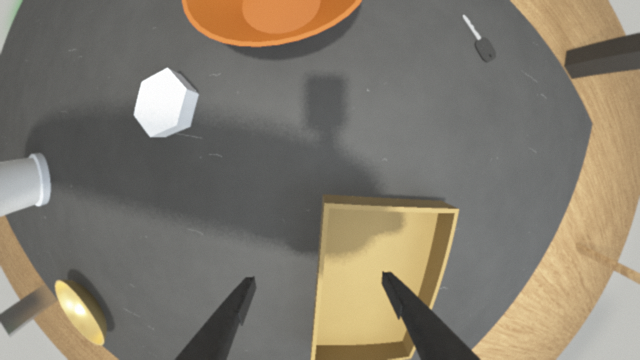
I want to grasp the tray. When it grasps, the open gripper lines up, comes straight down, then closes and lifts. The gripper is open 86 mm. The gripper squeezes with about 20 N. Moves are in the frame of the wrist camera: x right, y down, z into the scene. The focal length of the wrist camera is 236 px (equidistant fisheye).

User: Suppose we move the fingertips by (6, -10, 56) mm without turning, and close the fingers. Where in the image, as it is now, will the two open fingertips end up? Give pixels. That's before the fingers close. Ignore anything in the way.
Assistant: (277, 246) and (373, 242)

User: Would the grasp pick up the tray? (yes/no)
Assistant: yes

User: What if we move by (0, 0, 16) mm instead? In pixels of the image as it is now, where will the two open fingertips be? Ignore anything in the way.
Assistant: (261, 273) and (376, 269)

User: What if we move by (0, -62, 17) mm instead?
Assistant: (258, 190) and (378, 186)

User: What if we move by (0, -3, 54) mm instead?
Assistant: (270, 254) and (366, 250)

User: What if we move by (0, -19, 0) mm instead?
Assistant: (253, 255) and (383, 251)

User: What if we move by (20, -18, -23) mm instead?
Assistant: (276, 271) and (424, 261)

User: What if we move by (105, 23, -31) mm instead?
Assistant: (419, 330) and (516, 298)

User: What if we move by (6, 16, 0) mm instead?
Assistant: (265, 302) and (388, 296)

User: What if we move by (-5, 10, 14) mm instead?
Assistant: (254, 286) and (369, 282)
